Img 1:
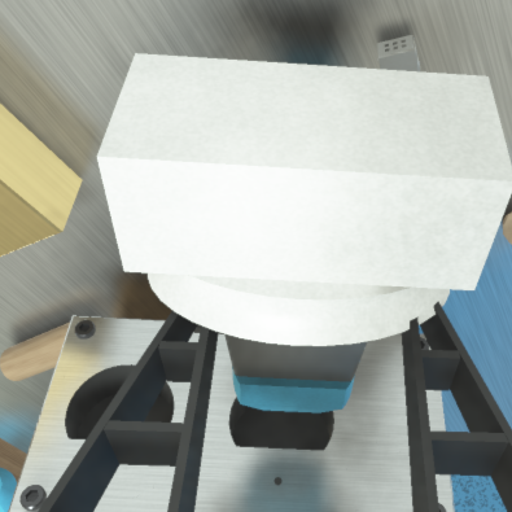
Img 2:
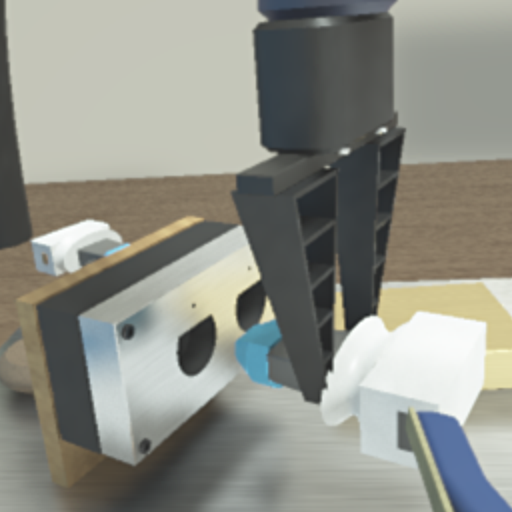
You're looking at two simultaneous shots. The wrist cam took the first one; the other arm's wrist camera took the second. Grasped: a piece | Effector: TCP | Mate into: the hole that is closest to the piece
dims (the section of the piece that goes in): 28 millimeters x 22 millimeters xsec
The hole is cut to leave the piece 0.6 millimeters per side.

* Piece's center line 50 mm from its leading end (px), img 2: (363, 369)
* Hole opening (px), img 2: (197, 342)
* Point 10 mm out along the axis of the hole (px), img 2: (216, 347)
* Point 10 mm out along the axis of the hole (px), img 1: (282, 401)
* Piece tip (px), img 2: (245, 343)
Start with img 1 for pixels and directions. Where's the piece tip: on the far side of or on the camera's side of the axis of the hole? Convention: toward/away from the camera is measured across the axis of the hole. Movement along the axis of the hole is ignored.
Camera's side
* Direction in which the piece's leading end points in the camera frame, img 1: [-0.06, 0.68, 0.73]
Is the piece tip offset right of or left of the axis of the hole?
Right
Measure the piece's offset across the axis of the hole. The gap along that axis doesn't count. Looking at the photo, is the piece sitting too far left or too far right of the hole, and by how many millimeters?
Too far right, 2 mm
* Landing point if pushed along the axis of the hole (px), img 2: (192, 331)
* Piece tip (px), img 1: (292, 393)
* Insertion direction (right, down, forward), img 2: [-0.85, -0.11, 0.51]
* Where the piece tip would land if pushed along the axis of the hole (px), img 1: (288, 441)
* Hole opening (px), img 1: (281, 418)
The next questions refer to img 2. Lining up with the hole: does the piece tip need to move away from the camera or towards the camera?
Away
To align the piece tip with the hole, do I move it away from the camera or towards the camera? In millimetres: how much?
Away, 5 mm
